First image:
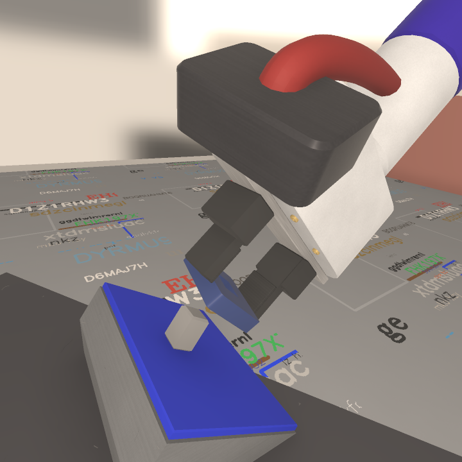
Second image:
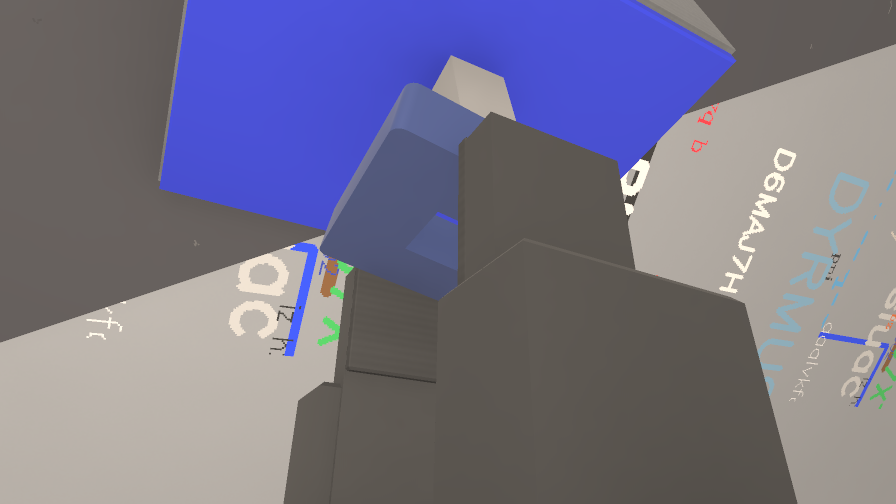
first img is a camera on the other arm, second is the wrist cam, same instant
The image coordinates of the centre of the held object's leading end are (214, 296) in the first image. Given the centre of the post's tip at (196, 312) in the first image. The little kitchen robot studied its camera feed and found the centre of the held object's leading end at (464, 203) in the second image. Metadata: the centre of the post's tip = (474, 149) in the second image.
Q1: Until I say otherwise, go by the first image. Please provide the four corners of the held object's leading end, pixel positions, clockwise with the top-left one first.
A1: (182, 258), (220, 287), (247, 334), (206, 307)
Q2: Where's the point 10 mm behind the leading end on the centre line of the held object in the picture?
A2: (226, 285)
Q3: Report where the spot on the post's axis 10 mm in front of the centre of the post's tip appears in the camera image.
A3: (204, 298)
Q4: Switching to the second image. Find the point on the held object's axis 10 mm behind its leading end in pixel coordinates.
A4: (455, 244)
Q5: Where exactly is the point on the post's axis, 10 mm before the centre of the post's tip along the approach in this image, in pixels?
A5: (481, 181)
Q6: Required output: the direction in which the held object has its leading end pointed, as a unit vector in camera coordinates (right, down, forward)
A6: [0.18, -0.81, 0.55]
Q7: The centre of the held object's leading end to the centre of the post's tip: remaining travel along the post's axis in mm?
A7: 14.7 mm
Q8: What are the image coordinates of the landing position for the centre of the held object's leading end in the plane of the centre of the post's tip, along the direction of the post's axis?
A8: (456, 154)
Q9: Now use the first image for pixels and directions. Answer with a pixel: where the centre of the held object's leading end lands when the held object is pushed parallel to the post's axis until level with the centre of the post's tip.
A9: (201, 316)
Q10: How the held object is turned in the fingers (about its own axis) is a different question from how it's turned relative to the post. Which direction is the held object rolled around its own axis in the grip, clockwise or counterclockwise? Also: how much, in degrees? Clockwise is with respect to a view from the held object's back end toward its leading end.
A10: 1° counterclockwise
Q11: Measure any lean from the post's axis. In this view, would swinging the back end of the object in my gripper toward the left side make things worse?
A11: No
